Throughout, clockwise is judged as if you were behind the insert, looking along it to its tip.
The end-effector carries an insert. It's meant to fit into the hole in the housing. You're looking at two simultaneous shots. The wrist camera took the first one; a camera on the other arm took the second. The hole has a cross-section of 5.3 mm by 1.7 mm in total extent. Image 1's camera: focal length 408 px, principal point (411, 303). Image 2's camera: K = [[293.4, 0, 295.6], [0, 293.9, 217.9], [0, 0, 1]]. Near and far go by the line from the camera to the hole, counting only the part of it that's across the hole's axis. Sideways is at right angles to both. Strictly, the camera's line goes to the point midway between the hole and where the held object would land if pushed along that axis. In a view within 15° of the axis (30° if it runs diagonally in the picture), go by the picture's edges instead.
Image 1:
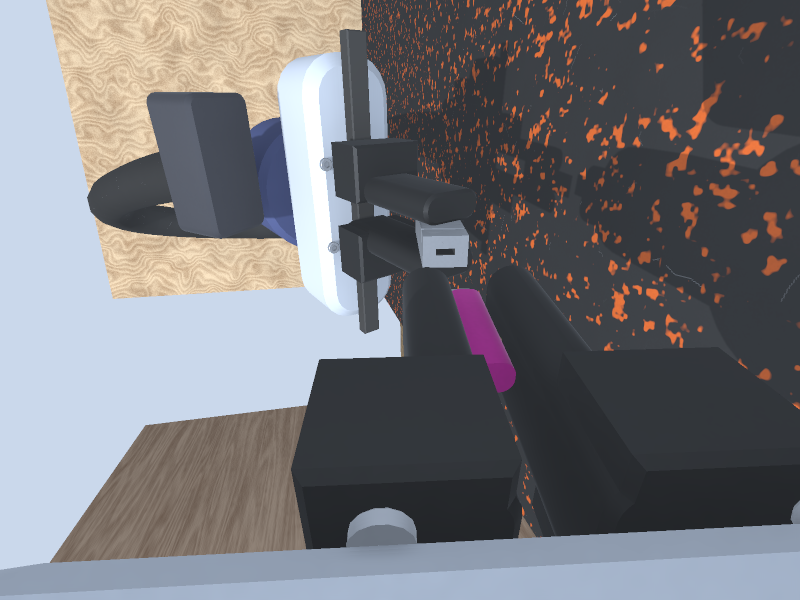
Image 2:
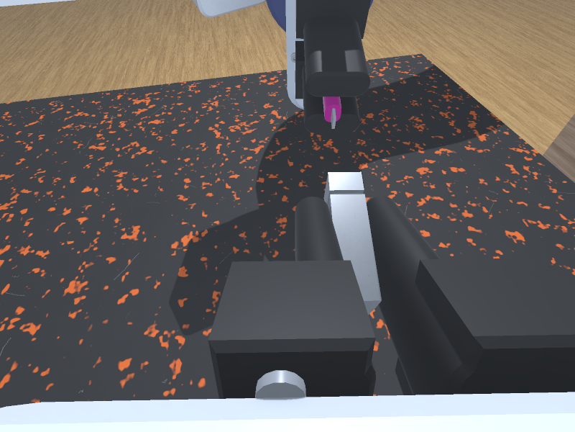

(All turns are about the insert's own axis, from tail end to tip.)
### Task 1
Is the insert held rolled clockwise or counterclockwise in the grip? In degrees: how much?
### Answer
0°
